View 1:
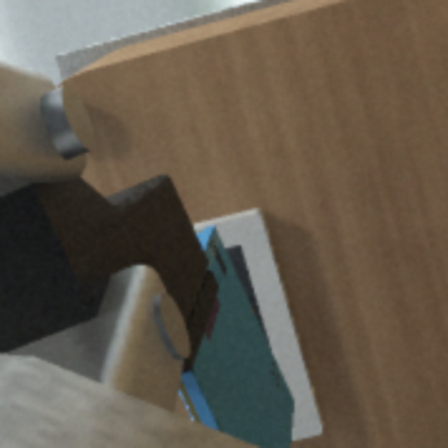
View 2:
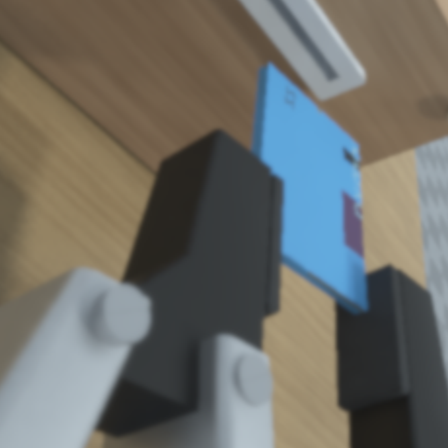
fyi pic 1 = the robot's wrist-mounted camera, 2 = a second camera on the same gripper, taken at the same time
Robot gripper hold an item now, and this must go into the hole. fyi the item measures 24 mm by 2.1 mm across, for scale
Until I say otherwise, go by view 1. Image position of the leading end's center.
(247, 316)
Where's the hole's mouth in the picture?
(257, 333)
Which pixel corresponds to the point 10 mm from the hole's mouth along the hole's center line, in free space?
(251, 364)
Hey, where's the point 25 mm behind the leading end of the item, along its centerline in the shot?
(225, 413)
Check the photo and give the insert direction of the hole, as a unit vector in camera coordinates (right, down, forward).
[0.07, -0.17, 0.98]
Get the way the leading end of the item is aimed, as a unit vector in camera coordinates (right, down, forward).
[0.07, -0.17, 0.98]
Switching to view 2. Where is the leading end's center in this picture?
(311, 108)
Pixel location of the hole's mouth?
(299, 34)
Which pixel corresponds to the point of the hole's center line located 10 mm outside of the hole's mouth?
(298, 73)
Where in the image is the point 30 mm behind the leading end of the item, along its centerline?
(309, 264)
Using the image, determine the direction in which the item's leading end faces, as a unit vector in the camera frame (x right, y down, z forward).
[0.01, -0.71, 0.70]
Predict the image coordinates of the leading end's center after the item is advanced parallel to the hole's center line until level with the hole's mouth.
(311, 62)
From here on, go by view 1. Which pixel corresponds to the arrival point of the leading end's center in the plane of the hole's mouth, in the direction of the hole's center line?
(254, 284)
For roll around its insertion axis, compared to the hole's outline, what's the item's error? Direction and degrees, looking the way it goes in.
Counterclockwise 8°
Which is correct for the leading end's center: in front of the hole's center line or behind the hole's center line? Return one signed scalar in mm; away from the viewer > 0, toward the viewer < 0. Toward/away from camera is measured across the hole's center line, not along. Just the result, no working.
-6.5
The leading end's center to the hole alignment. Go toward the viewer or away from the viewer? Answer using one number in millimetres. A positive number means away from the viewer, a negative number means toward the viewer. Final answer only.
6.5
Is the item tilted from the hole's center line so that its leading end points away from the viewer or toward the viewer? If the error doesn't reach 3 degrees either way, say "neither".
neither
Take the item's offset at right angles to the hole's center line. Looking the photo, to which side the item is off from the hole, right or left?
Left
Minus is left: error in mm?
-1.6 mm
